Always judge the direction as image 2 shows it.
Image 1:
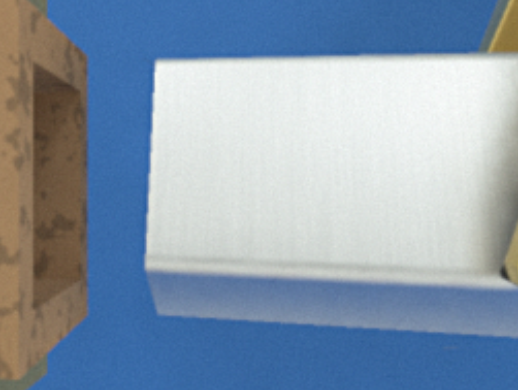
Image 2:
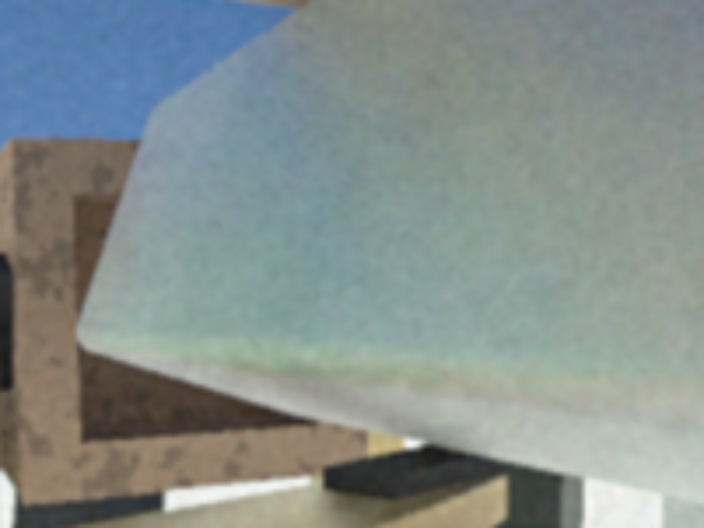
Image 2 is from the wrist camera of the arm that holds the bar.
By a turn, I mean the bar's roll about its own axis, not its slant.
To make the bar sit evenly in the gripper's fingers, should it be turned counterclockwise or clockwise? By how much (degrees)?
Counterclockwise, 21 degrees
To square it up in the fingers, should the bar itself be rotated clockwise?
No
